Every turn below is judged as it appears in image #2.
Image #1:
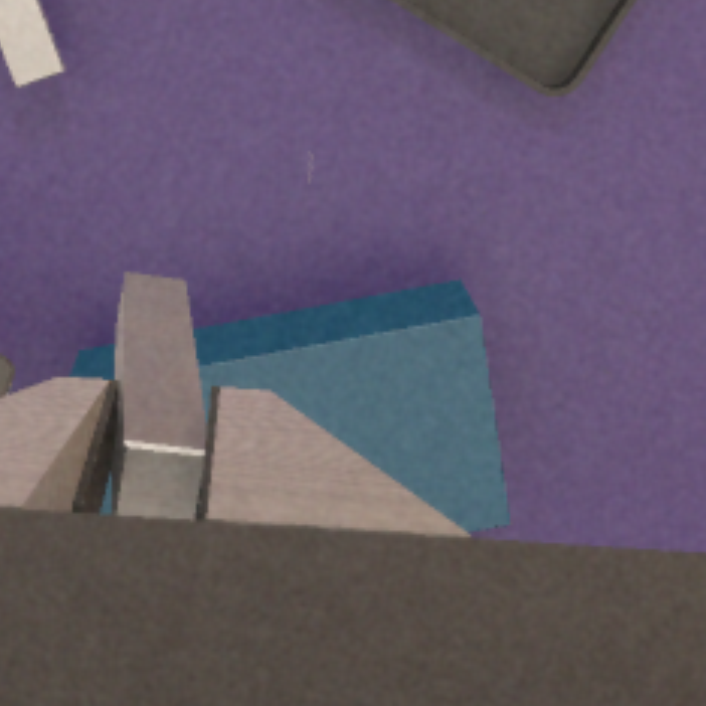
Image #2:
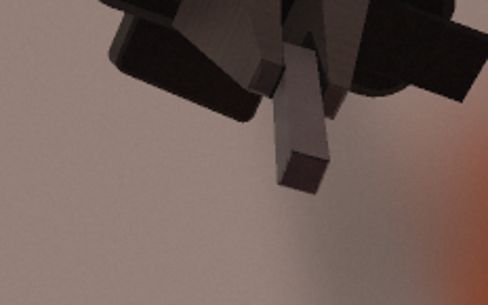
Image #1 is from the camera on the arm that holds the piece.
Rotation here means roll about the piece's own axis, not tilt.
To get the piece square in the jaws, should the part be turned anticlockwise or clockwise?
clockwise

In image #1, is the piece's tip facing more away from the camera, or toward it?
away

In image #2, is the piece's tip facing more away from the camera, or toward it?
toward
